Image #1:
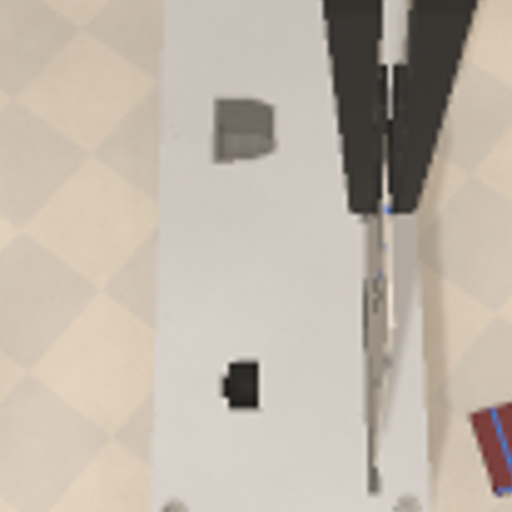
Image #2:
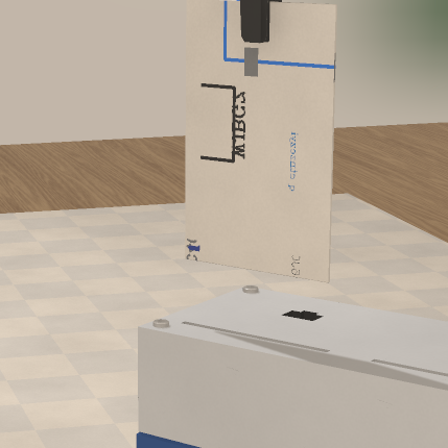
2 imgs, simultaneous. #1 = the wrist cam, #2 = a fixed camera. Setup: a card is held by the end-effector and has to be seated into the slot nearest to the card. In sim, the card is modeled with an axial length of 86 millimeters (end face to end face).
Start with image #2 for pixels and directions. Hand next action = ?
It's lined up and straight, so slide it straight in.

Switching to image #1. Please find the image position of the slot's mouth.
[370, 382]

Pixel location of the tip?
[370, 351]

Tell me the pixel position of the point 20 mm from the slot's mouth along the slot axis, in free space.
[372, 354]

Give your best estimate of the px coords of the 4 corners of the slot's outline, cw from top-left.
[361, 277], [372, 277], [379, 494], [368, 494]

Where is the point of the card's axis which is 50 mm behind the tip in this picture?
[377, 260]

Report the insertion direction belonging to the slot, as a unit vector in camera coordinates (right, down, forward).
[0.03, 0.32, 0.95]

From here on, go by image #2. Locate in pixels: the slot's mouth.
[253, 336]

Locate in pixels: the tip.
[254, 270]

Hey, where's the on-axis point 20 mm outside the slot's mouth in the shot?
[254, 276]

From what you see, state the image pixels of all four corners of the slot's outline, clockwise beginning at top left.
[180, 323], [185, 321], [331, 350], [326, 352]

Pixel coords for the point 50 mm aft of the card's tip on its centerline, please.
[257, 116]

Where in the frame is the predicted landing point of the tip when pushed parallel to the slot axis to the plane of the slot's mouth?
[253, 335]

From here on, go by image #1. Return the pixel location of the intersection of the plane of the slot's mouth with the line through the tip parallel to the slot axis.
[368, 382]
